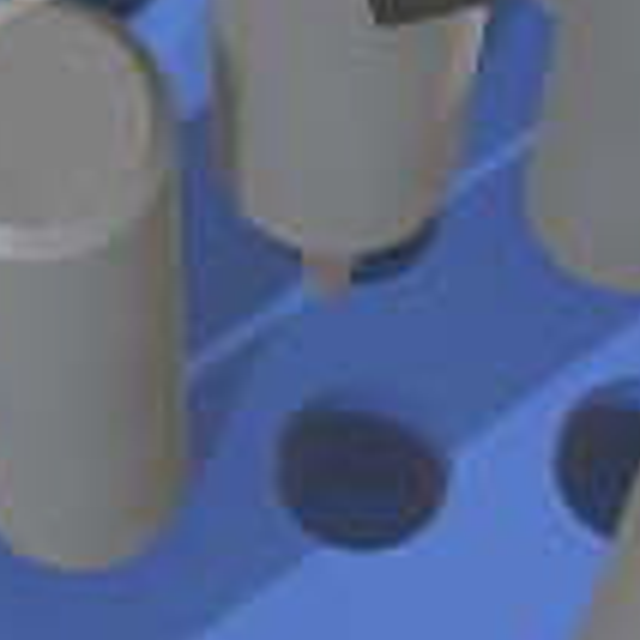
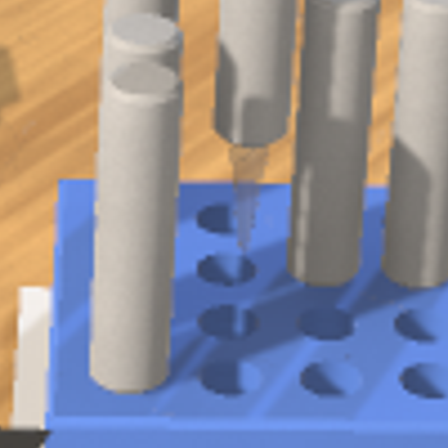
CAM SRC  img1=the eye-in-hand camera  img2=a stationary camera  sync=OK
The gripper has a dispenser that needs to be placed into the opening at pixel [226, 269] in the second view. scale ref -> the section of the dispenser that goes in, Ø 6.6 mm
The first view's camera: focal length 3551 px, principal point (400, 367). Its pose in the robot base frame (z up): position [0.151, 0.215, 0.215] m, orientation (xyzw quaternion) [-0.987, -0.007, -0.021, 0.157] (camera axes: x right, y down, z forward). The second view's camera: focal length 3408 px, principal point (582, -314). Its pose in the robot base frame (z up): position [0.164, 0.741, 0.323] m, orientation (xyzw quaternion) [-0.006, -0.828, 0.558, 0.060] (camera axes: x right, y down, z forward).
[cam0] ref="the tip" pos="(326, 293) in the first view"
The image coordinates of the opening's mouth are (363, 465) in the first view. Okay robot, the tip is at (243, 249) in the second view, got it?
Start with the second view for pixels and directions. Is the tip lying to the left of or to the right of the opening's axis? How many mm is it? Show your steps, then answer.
Tip at (243, 249), opening at (226, 269)
Gap along the axis ≈ 8.1 mm
Pushed straight in, it lands at (240, 294)
Its miss has a component of 15.2 px to the right
Scale that way ≈ 6.33 px/mm
Offset = 15.2 / 6.33 = 2.4 mm
Answer: 2.4 mm right

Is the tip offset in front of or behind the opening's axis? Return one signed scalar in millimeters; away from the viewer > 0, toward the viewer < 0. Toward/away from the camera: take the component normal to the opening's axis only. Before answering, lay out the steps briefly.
The second view: tip at (243, 249), opening at (226, 269)
The first view: tip at (326, 293), opening at (363, 465)
Let g be the gap along the axis, d the offset away from the second view's camera, and s the offset to the right in the second view
s ≈ 2.4 mm
In the second view it looks 3.1 mm out along the axis: 0.85 g + 0.53 d = 3.1
In the first view it looks 8.8 mm out along the axis: 0.29 g - 0.95 d - 0.08 s = 8.8
Solving: g = 8.0 mm, d = -7.0 mm
Answer: -7.0
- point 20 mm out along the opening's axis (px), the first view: (376, 350)
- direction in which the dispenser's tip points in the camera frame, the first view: [-0.04, 0.31, 0.95]
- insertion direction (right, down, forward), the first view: [-0.04, 0.31, 0.95]
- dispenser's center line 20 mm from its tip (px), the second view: (250, 138)
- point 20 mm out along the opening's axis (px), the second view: (233, 160)
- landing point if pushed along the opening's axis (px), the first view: (323, 341)
